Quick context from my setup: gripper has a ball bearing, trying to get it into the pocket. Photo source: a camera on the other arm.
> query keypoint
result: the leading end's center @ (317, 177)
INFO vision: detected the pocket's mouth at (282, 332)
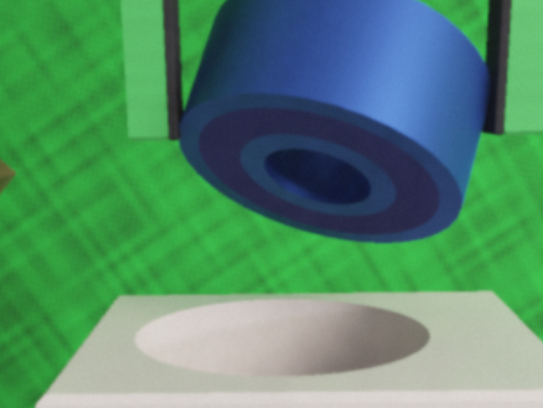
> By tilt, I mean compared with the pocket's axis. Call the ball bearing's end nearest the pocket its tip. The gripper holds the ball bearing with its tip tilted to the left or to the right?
The tip is tilted to the left.
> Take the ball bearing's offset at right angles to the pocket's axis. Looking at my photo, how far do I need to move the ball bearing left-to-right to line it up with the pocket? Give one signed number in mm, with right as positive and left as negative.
-5.6 mm
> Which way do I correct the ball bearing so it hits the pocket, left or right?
left
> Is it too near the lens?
No
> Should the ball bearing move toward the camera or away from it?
toward
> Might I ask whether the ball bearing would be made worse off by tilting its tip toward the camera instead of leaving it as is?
Yes
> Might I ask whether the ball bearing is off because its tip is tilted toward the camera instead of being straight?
Yes
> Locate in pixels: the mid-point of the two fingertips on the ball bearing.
(333, 136)
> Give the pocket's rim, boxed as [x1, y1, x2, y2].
[135, 299, 430, 376]
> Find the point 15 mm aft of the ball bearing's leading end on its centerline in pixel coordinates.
(342, 94)
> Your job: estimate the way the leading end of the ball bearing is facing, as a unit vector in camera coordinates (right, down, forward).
[-0.27, 0.94, -0.20]
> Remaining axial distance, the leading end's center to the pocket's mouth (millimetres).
23.4 mm
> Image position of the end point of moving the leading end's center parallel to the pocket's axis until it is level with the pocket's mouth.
(317, 323)
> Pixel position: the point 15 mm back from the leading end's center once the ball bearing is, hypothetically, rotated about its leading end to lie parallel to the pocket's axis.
(317, 76)
